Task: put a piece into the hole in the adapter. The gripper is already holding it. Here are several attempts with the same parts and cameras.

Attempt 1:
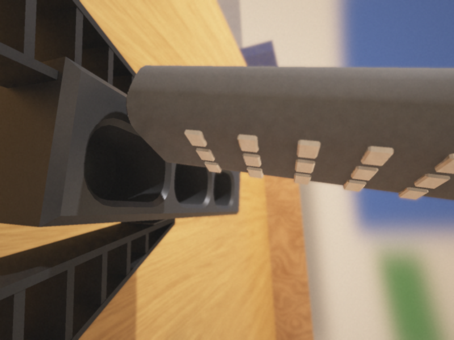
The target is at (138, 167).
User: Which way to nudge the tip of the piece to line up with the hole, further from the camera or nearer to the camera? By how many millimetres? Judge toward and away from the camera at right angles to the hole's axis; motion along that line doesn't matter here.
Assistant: 4 mm nearer

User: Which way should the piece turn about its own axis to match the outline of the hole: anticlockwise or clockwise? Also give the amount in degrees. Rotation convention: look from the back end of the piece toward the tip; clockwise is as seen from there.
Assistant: 15.7 deg anticlockwise

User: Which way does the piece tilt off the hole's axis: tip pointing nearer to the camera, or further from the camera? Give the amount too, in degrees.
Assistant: 2.4 deg nearer

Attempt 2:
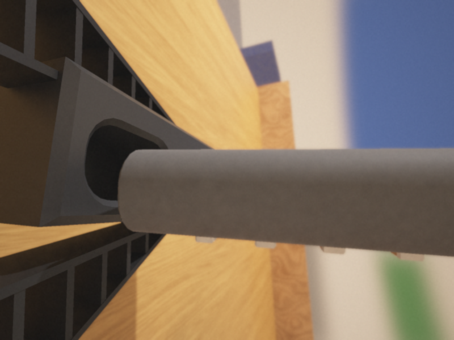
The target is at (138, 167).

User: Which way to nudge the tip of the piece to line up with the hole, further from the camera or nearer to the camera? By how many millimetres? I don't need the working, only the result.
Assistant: 4 mm further

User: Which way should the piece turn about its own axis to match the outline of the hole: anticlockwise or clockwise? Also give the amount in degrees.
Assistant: 6.8 deg clockwise

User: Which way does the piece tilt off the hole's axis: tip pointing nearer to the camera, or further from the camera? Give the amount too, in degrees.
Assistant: 6.8 deg nearer

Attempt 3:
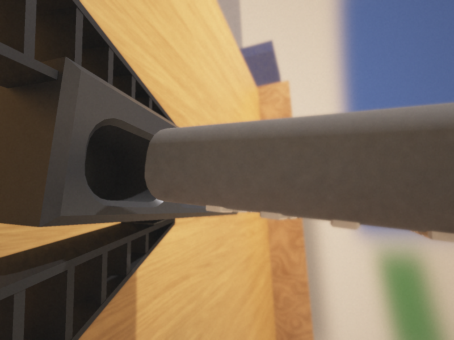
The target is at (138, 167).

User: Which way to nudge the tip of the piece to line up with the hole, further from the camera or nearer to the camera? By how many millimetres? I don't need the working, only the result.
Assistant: 3 mm nearer

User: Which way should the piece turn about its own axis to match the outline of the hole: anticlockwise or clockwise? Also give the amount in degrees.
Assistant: 0.0 deg

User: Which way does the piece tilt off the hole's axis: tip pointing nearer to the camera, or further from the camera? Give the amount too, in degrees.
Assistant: 10.9 deg further

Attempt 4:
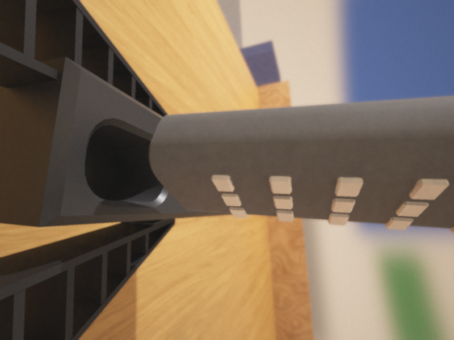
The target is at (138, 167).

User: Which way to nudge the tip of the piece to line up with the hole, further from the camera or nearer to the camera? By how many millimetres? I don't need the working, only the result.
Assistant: 3 mm nearer

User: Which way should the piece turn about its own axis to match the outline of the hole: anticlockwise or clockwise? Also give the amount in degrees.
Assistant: 24.1 deg anticlockwise

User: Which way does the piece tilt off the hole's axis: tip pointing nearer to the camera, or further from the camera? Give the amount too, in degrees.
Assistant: 1.8 deg nearer

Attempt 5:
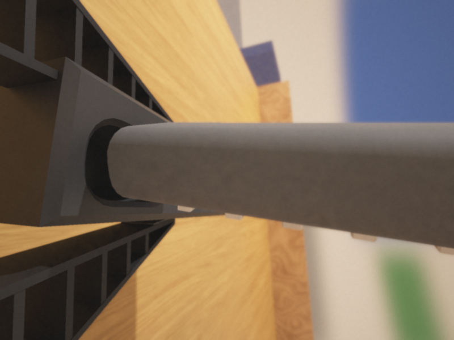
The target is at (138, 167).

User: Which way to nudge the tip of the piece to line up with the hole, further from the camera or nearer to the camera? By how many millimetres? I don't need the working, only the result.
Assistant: 1 mm nearer

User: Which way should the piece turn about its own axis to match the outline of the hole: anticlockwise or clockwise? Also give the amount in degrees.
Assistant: 22.4 deg clockwise

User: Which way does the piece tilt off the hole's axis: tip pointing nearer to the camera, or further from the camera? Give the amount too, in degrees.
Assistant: 3.1 deg further

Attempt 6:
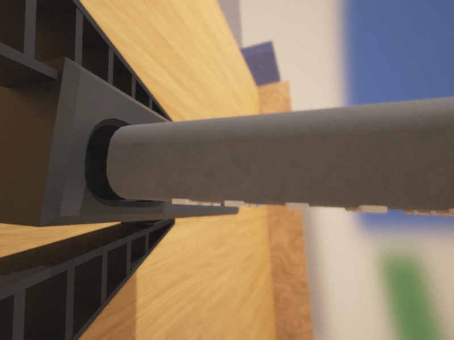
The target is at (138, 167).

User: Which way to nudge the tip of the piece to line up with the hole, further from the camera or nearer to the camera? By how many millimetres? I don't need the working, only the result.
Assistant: 0 mm

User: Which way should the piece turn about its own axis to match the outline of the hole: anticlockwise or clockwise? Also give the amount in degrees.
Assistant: 0.0 deg

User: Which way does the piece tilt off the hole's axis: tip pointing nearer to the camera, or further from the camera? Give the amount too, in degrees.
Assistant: 0.0 deg

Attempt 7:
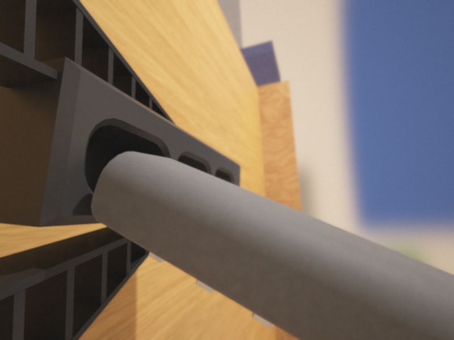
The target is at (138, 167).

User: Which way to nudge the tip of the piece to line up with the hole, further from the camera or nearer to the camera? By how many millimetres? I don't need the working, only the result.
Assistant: 3 mm further

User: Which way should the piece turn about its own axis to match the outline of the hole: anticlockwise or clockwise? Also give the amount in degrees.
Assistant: 5.6 deg clockwise

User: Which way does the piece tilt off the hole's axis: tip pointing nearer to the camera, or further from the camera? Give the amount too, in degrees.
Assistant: 0.2 deg further

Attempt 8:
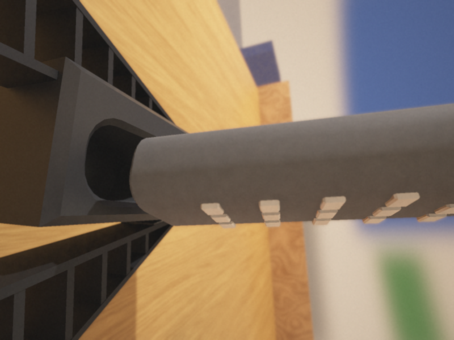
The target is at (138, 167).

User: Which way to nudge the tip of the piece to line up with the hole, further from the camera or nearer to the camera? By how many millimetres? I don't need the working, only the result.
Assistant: 1 mm further

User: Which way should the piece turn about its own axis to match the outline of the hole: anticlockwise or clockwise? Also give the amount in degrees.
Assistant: 15.2 deg anticlockwise

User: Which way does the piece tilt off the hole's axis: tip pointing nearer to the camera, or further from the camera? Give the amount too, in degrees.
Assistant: 8.3 deg nearer
